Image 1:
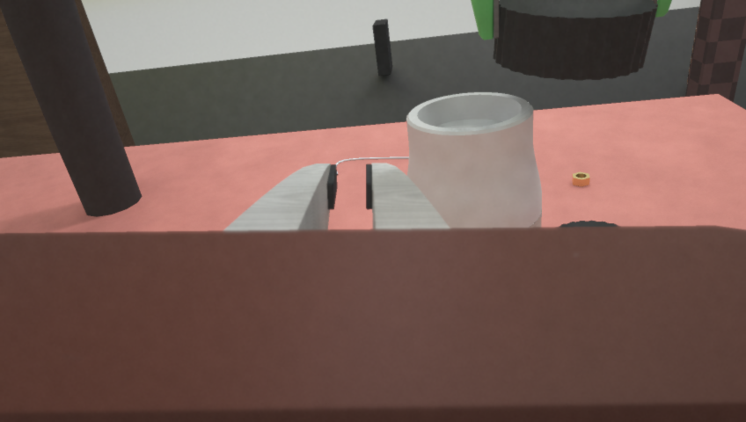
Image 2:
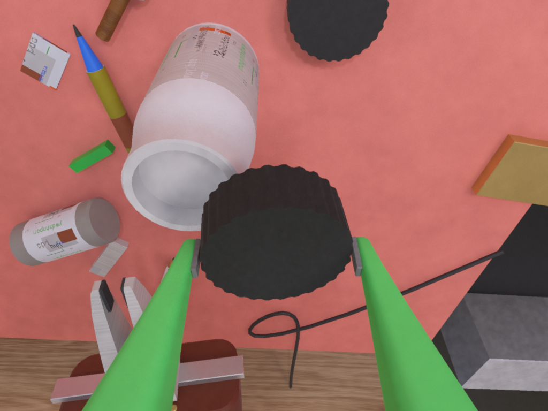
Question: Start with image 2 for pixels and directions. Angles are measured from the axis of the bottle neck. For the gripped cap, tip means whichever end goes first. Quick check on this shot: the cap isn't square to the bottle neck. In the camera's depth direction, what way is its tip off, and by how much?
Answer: Toward the camera, 2°
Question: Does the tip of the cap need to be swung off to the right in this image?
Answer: Yes.
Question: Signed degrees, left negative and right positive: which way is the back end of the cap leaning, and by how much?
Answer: +6°
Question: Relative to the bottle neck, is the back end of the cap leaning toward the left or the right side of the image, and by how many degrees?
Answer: Toward the right side, 6 degrees
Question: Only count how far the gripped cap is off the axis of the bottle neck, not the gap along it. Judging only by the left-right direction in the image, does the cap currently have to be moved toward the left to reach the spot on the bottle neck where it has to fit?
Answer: Yes
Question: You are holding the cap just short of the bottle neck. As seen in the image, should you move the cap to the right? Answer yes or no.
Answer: No
